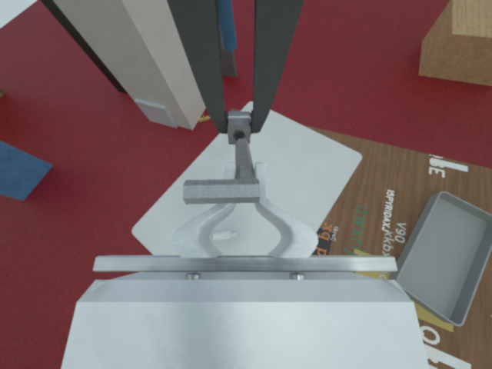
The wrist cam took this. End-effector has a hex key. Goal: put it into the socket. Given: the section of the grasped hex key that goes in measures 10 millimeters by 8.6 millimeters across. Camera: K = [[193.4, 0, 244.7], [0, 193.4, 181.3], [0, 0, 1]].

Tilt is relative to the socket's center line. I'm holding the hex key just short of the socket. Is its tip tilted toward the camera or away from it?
Away from the camera.
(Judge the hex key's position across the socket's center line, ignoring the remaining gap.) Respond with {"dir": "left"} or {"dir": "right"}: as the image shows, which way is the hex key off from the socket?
{"dir": "right"}
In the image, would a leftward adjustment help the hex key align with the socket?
Yes
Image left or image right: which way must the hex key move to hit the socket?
Image left
